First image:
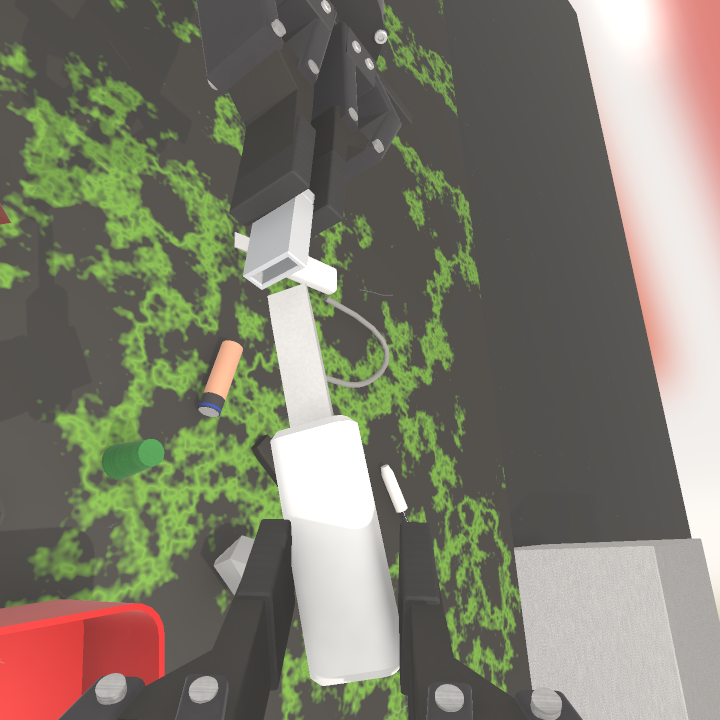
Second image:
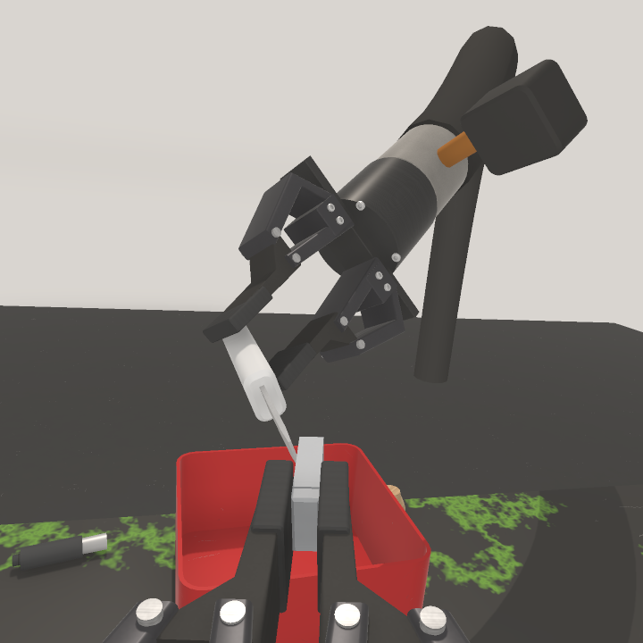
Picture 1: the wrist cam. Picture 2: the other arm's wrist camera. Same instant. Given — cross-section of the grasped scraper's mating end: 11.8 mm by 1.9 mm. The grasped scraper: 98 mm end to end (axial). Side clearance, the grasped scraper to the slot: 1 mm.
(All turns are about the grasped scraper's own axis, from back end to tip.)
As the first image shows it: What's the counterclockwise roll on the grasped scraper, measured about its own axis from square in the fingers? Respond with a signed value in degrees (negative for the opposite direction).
+16.7
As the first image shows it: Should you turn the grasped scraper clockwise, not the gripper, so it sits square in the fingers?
Yes
